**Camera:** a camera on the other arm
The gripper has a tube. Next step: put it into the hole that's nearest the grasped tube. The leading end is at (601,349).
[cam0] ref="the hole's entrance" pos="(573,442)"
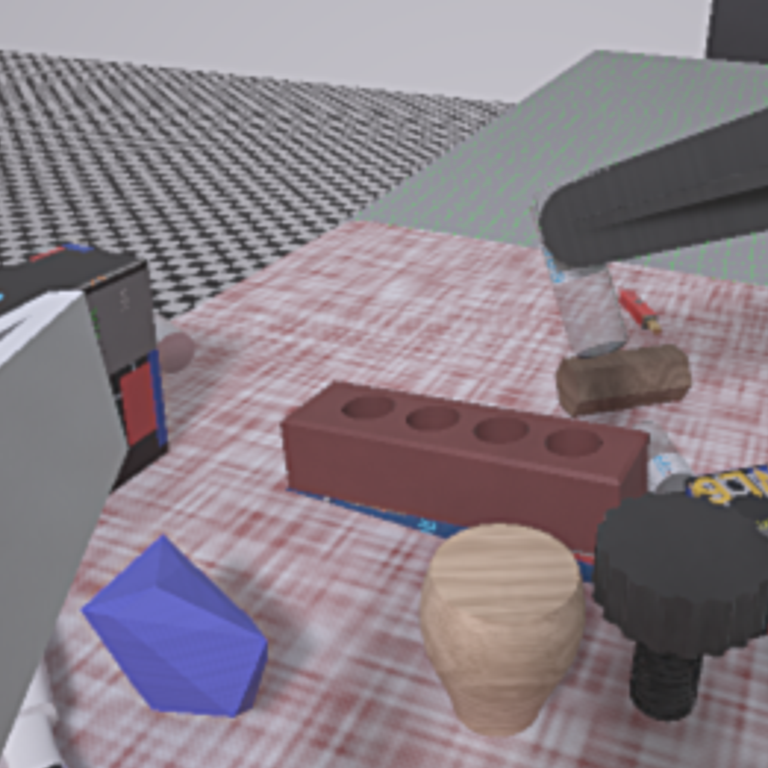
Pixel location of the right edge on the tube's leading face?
(626,343)
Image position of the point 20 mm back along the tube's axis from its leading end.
(580,278)
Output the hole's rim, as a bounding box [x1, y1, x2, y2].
[544, 428, 602, 457]
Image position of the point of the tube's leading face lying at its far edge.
(602,344)
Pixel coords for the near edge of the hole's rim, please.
(573,457)
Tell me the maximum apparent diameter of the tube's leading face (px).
52 px
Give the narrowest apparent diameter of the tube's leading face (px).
11 px
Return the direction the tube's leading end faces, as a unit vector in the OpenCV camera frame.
[0.29, 0.94, 0.16]
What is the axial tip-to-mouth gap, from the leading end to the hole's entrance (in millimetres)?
28 mm
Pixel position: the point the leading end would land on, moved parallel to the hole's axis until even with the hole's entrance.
(600,441)
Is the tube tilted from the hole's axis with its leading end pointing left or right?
right
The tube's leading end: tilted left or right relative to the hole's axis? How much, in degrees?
right, 16°
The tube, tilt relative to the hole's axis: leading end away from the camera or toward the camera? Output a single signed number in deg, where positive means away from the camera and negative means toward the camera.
-11
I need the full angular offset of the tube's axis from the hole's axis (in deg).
19°
